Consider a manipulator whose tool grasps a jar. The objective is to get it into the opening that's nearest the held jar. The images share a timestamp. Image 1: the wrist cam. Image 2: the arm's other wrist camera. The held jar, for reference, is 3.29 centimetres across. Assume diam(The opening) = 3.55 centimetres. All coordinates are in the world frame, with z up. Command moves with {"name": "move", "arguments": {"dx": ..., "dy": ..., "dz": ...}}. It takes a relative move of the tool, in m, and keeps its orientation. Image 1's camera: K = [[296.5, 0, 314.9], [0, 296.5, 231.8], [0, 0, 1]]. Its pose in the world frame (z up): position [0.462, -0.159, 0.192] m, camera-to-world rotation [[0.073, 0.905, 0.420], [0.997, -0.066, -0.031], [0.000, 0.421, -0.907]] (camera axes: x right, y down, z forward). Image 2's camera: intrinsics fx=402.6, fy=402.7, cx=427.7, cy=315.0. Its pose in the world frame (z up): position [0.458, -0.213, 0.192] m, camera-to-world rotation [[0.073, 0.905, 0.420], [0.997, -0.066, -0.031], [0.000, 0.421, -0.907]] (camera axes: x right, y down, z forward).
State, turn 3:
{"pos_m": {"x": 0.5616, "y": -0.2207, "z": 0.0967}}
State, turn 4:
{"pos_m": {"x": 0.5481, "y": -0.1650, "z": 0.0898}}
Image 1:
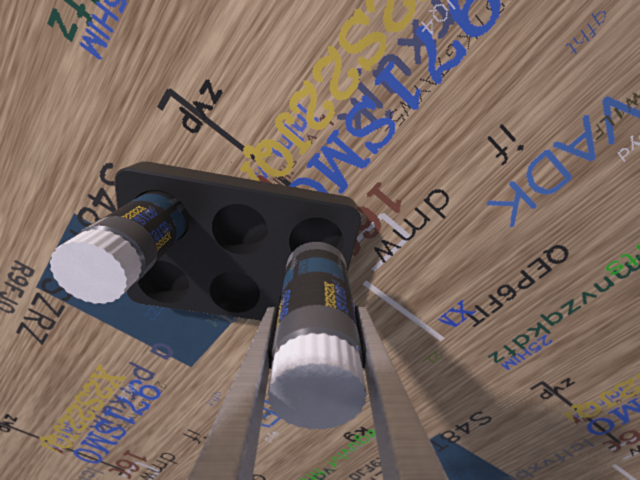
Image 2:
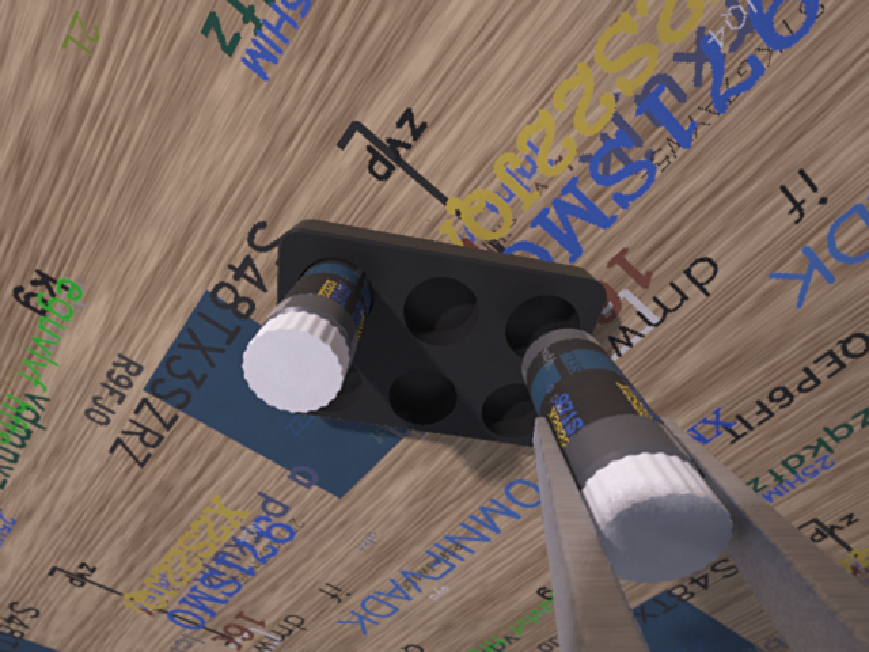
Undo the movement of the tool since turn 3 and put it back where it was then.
{"name": "move", "arguments": {"dx": 0.0135, "dy": -0.0557, "dz": 0.0069}}
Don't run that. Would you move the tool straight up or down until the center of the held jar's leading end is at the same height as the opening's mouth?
{"name": "move", "arguments": {"dx": 0.0000, "dy": 0.0000, "dz": -0.0295}}
